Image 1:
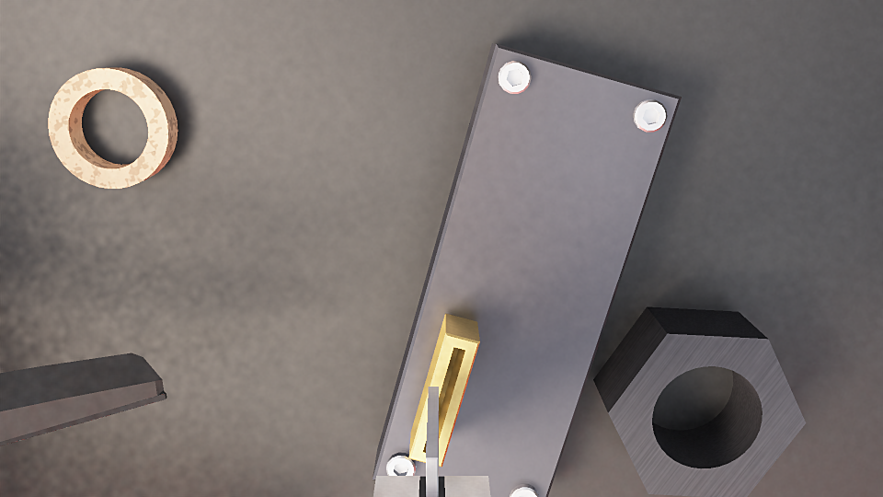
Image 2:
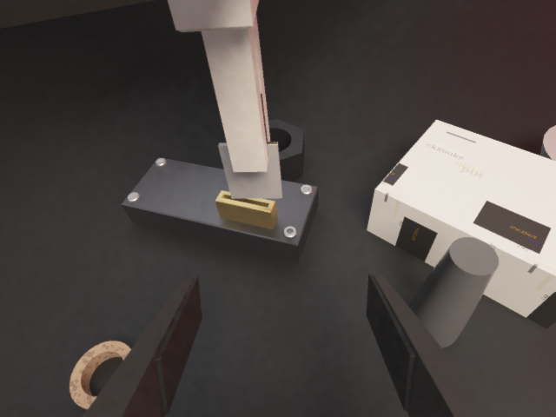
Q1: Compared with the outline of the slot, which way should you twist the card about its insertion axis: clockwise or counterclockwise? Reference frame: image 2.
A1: Twist it clockwise.
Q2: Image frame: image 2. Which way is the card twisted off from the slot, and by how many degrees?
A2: Counterclockwise, 16°
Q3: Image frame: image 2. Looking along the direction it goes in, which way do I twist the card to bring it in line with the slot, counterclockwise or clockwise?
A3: Twist it 16° clockwise.
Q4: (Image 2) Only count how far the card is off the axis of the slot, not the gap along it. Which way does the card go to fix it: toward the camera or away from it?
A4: Away from the camera, 3.7 mm.
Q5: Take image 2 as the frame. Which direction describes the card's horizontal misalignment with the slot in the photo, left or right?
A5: Right
